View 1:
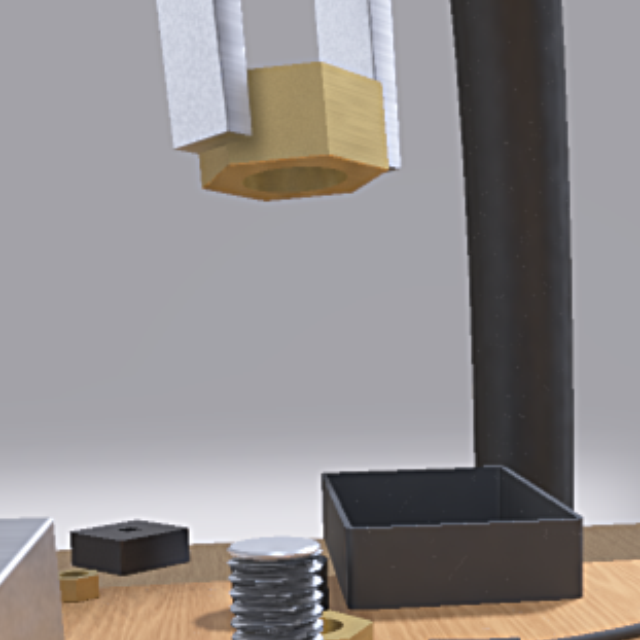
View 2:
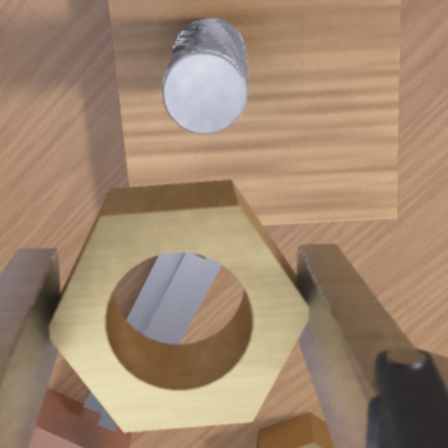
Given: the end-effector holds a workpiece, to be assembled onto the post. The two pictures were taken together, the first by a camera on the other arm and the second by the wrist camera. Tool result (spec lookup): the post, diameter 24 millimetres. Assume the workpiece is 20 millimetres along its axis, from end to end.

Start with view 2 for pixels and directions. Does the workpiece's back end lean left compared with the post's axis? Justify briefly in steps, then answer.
Leading end at (178, 283)
20 mm back along its center line: (179, 322)
If it were straight, that would be at (171, 337)
The difference has a component of 6.0 px right
At about 5.99 px/mm, that's 6.0 / 5.99 = 1.0 mm
Its back end leans asin(1.0 / 20) = 3° that way, so its leading end points left
Answer: no
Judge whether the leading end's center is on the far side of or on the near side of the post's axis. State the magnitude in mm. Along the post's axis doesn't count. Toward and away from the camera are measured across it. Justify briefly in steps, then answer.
View 2: leading end at (178, 283), post at (204, 94)
View 1: leading end at (295, 180), post at (274, 544)
Let g be the gap along the axis, d the offset away from view 2's camera, and s the offset to the right in view 2
s ≈ 0.6 mm
In view 2 it looks 35.3 mm out along the axis: 0.26 g + 0.97 d = 35.3
In view 1 it looks 84.7 mm out along the axis: 0.98 g - 0.15 d + 0.11 s = 84.7
Solving: g = 88.3 mm, d = 12.7 mm
Answer: far side, 12.7 mm
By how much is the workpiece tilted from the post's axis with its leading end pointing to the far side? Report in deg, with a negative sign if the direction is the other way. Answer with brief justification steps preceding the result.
Leading end at (178, 283)
20 mm back along its center line: (179, 322)
If it were straight, that would be at (171, 337)
The difference has a component of 15.5 px to the near side
At about 5.2 px/mm, that's 15.5 / 5.2 = 3.0 mm
Its back end leans asin(3.0 / 20) = 9° that way, so its leading end points to the far side
Answer: 9
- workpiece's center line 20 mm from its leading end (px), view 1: (287, 94)
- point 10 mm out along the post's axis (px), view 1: (272, 505)
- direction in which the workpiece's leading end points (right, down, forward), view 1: [0.08, 1.00, 0.03]
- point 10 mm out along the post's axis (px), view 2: (202, 104)
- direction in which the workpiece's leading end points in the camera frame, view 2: [-0.04, -0.29, 0.96]
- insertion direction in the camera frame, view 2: [0.03, -0.42, 0.91]
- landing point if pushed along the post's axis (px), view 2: (199, 139)
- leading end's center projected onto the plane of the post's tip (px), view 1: (307, 550)
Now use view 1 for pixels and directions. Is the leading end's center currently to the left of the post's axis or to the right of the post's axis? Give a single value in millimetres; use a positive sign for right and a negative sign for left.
8.2
